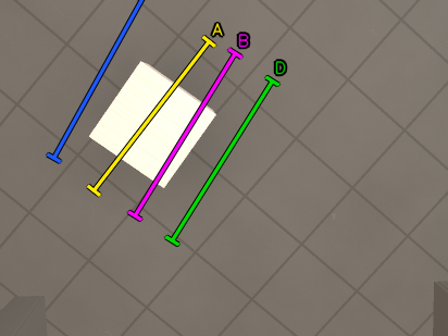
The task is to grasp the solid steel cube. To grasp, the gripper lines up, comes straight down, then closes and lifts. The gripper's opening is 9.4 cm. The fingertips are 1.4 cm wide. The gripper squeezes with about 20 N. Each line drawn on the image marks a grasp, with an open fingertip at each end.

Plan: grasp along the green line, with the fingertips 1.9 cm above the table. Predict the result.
The fingers miss it, and close on air.
